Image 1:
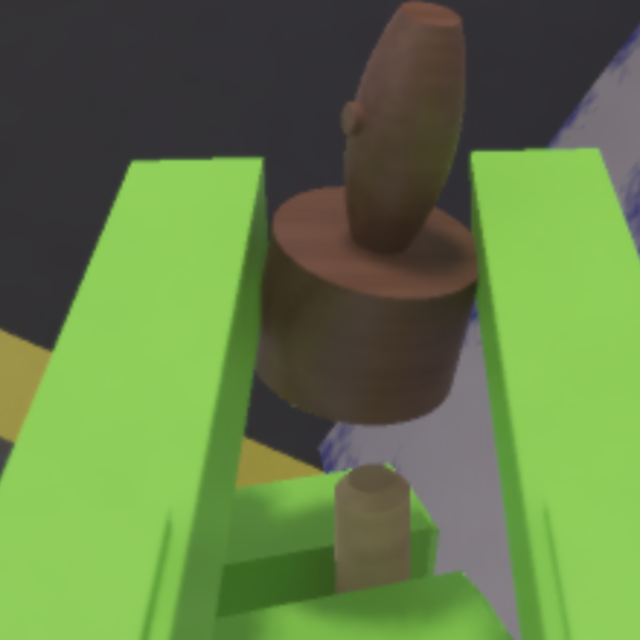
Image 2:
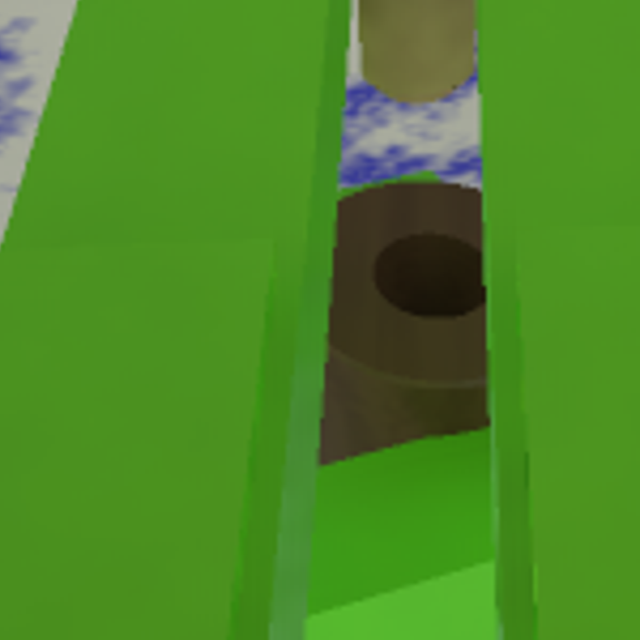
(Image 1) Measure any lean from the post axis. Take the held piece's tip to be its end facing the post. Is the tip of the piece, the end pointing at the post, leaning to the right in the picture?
No
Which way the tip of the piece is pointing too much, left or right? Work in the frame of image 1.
It points too much to the left.
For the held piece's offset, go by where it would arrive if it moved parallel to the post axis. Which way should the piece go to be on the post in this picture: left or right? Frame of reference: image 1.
right
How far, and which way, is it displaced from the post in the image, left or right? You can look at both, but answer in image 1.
2 mm left
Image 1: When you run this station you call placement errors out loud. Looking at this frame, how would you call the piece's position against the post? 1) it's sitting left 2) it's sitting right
1
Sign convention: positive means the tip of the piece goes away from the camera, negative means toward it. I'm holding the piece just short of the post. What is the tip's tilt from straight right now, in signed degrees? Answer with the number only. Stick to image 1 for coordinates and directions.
3.8
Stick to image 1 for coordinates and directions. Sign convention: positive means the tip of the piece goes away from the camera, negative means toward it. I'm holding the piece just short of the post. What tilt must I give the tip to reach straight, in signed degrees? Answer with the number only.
-3.8
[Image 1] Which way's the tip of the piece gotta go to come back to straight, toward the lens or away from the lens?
Toward
